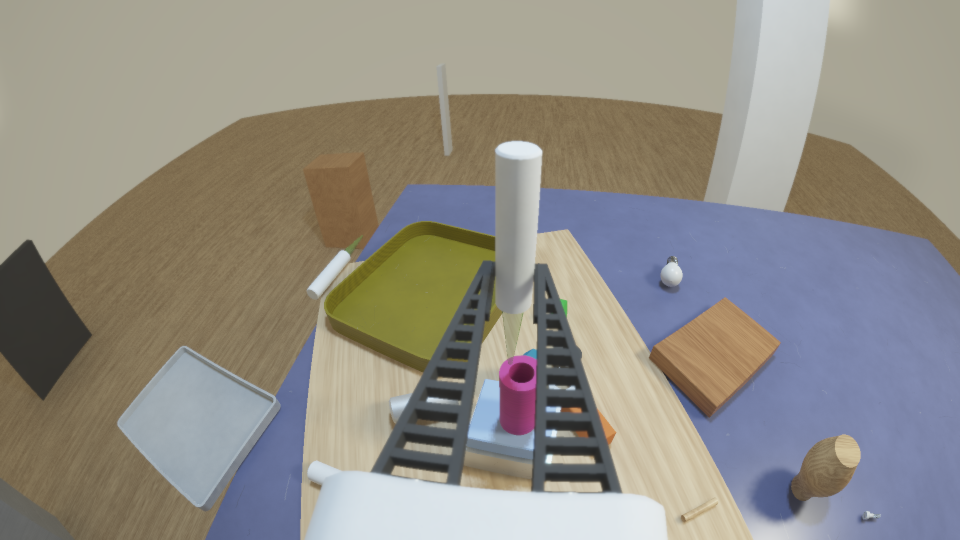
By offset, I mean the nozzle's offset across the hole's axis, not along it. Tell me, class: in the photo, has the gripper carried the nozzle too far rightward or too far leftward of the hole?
It has carried it too far leftward.
